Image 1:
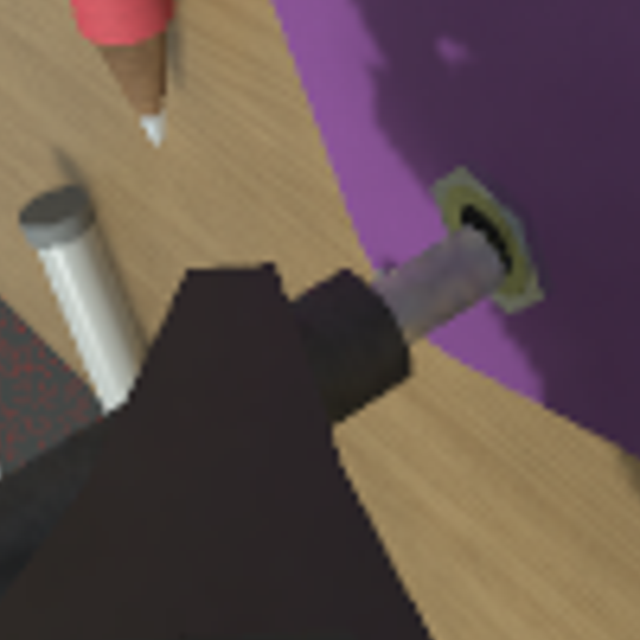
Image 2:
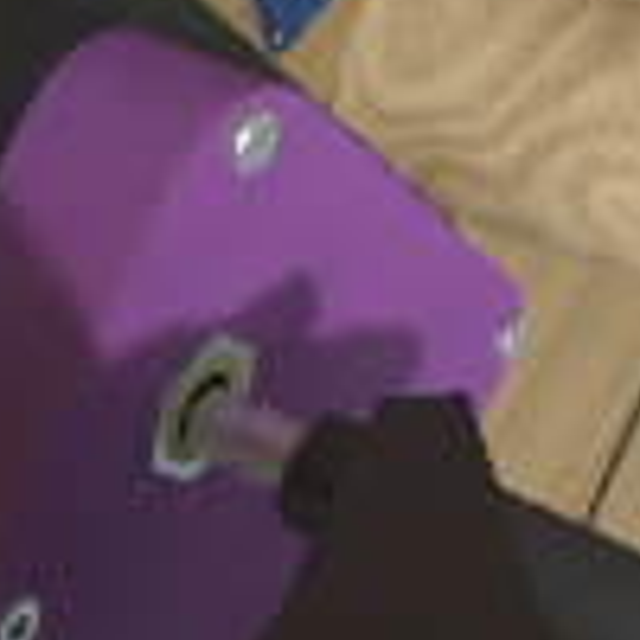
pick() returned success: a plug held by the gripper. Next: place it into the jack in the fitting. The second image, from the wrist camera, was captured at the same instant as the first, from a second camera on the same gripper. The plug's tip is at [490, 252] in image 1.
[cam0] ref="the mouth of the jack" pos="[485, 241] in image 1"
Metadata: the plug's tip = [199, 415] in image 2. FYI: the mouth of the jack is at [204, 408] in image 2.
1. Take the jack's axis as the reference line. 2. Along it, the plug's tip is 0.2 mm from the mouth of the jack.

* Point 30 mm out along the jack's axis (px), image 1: [157, 444]
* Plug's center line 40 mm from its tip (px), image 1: [40, 532]
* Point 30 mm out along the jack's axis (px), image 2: [532, 581]
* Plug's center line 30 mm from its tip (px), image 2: [532, 575]
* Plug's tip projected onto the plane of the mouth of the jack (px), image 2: [197, 414]
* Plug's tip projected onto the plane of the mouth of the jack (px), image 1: [492, 250]
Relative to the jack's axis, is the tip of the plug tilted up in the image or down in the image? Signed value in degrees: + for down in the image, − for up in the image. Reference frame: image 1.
0
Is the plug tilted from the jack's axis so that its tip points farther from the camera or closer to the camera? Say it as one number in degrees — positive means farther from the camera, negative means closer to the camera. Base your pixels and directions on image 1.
-3
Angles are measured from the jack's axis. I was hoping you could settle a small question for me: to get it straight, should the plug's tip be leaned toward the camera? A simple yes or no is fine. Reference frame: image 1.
No
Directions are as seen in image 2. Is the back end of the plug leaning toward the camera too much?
Yes
